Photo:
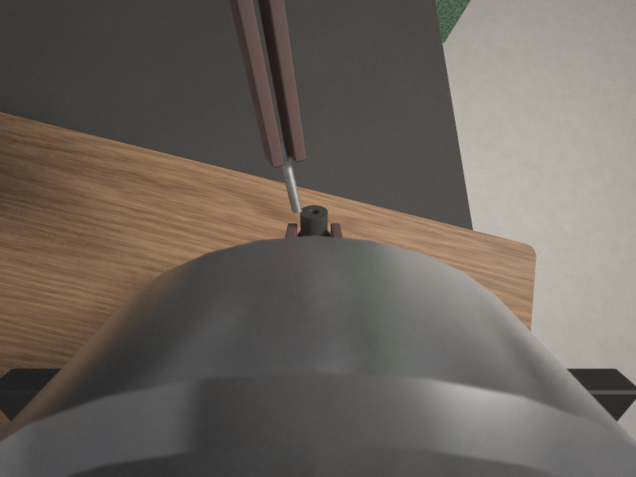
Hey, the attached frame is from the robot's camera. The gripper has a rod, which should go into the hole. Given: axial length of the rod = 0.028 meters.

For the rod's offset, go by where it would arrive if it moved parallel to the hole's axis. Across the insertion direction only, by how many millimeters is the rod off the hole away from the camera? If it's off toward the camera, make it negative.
-9.7 mm
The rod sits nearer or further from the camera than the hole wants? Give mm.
Nearer, 9.7 mm.
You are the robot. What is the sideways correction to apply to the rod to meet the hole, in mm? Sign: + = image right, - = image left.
+7.2 mm
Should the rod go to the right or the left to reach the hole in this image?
The right
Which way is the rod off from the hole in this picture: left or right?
left
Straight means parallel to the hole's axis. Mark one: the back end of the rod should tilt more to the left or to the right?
right
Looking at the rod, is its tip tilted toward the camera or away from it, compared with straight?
toward
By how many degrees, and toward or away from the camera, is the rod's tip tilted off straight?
13 degrees, toward the camera.
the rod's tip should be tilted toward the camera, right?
no
